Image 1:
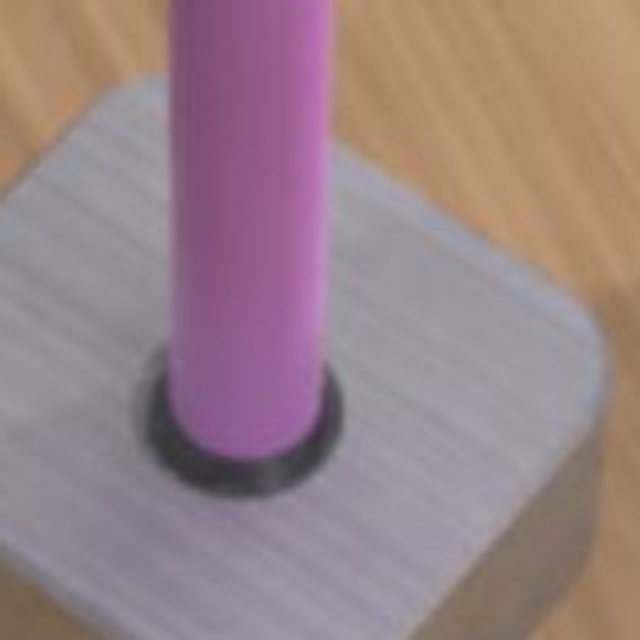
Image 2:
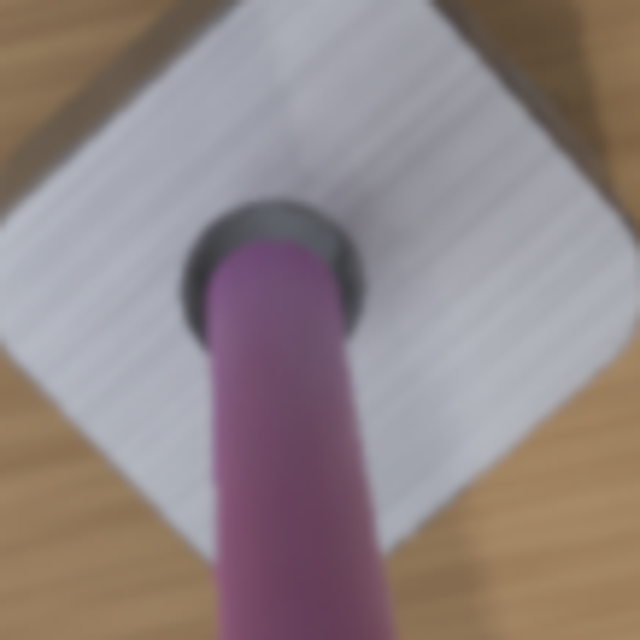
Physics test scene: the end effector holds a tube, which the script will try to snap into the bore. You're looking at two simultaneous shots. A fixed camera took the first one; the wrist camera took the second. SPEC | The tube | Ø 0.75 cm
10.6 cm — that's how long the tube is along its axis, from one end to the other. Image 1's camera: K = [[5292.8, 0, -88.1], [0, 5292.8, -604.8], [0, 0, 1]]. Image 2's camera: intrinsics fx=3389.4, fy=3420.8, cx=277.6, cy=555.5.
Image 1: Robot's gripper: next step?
It's lined up and straight, so slide it straight in.
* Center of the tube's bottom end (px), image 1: [245, 394]
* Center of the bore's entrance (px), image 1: [237, 409]
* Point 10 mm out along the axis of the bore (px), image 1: [239, 293]
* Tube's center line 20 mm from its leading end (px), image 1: [248, 155]
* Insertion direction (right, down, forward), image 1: [0.03, 0.70, 0.71]
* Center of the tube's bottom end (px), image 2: [273, 303]
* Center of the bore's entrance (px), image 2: [272, 290]
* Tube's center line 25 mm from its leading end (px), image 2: [286, 432]
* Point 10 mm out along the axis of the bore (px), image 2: [278, 338]
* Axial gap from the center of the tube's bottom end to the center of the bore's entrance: 1.3 mm
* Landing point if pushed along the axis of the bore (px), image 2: [272, 297]
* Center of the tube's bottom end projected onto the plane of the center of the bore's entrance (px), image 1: [245, 409]
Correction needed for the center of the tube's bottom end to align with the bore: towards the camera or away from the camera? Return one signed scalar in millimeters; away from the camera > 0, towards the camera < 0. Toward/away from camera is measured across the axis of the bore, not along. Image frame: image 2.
-0.4
